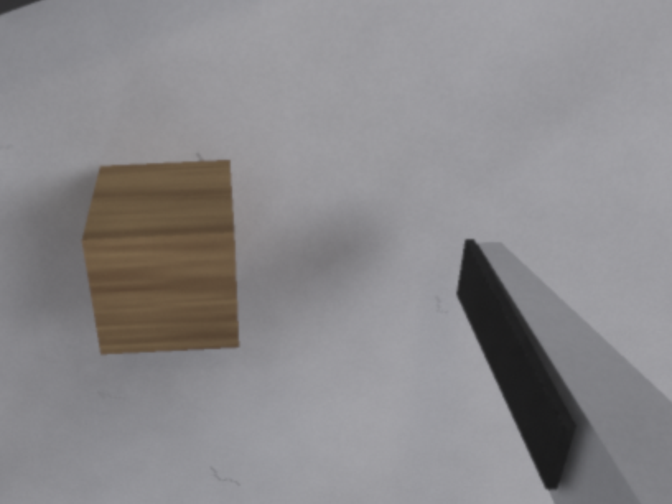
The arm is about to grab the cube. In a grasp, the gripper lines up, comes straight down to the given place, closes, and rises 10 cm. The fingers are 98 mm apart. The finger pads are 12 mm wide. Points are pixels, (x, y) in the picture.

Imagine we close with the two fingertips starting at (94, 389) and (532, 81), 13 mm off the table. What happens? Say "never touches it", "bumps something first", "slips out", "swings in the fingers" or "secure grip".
slips out
